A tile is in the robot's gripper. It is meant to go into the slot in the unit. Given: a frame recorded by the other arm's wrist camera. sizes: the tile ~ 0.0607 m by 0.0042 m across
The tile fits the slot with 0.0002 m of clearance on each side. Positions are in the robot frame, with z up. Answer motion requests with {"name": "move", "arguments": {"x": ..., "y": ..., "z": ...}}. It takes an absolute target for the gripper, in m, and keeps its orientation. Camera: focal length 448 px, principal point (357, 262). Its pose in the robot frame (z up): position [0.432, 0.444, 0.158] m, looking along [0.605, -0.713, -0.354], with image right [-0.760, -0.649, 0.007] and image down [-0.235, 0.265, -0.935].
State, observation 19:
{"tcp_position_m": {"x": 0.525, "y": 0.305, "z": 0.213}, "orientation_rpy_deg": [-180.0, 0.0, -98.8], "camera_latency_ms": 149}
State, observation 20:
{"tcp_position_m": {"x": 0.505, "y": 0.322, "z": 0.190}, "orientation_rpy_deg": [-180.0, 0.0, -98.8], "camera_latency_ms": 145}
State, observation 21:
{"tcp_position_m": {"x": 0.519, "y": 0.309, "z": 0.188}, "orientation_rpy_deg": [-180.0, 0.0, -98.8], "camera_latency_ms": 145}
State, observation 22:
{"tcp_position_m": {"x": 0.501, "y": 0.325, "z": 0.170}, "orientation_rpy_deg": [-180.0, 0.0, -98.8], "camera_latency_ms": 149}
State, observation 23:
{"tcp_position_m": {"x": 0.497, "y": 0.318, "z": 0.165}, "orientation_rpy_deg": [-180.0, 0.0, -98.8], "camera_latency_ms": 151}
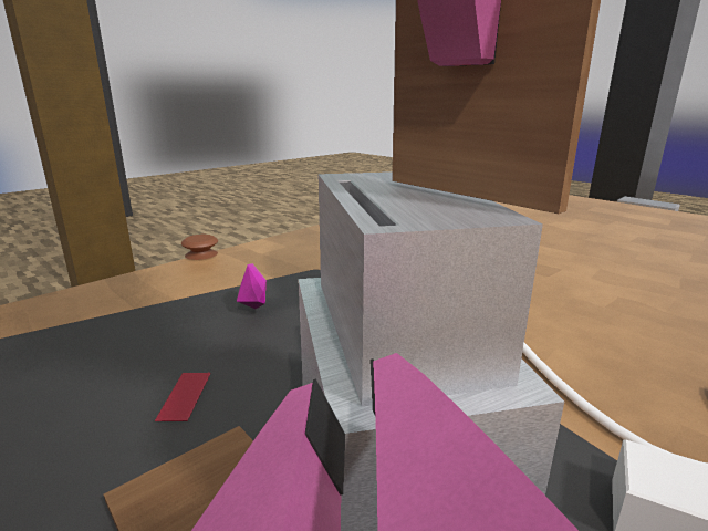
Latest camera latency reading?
151 ms
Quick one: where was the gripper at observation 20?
{"x": 0.505, "y": 0.322, "z": 0.190}
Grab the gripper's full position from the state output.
{"x": 0.497, "y": 0.318, "z": 0.165}
